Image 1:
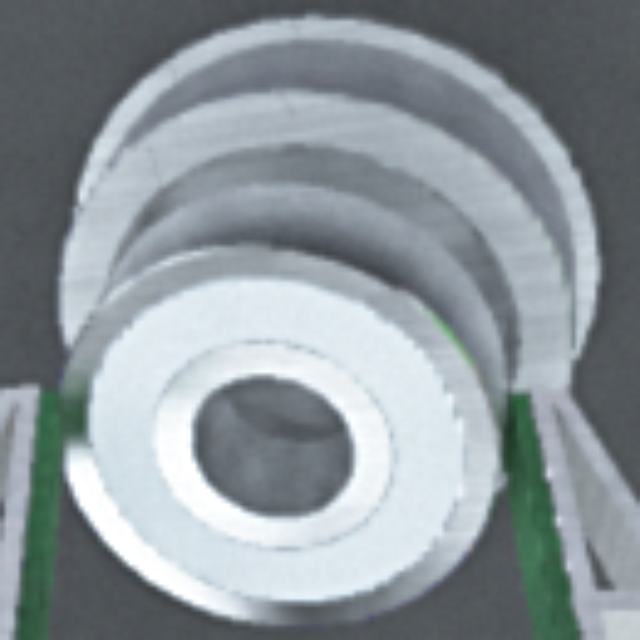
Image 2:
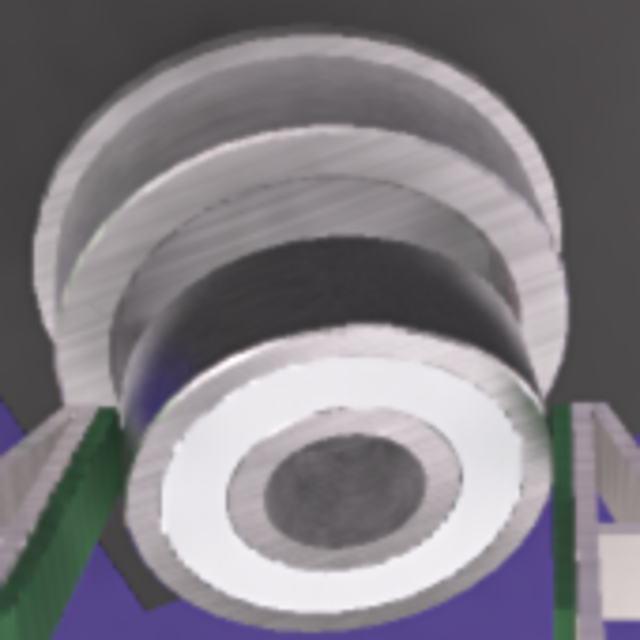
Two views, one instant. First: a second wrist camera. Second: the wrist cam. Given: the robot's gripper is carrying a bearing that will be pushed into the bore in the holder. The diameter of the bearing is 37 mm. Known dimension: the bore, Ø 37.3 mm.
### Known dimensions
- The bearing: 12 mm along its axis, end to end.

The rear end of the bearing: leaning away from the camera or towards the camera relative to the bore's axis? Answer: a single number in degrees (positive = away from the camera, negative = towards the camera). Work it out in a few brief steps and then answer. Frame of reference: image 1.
Leading end at (294, 375)
10 mm back along its center line: (275, 435)
If it were straight, that would be at (274, 439)
The difference has a component of 4.5 px towards the camera
At about 9.69 px/mm, that's 4.5 / 9.69 = 0.5 mm
Its rear end leans asin(0.5 / 10) = 3° that way, so its leading end points away from the camera
=> -3
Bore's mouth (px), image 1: (307, 334)
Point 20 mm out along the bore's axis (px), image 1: (269, 460)
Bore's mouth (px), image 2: (320, 349)
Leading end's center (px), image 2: (330, 397)
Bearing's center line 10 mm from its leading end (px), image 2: (343, 475)
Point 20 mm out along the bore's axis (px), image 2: (346, 495)
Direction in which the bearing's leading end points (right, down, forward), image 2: [-0.21, -0.63, 0.74]
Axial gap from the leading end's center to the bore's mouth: 7.0 mm
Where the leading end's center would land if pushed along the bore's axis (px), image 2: (321, 349)
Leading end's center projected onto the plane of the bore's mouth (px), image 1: (306, 334)

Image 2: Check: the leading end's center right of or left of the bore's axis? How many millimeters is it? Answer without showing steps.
Right, 0.1 mm
